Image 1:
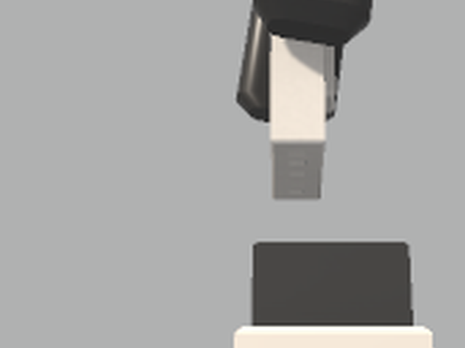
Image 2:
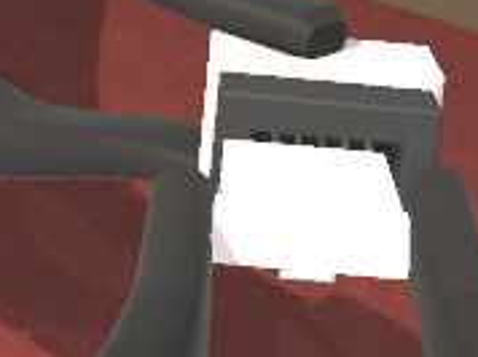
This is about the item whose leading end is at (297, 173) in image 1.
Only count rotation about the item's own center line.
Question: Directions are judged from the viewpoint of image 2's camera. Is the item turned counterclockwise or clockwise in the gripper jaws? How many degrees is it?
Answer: Clockwise, 6°
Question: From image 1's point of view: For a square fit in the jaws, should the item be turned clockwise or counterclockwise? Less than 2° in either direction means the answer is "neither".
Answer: Clockwise
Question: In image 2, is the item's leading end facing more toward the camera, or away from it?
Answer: Away
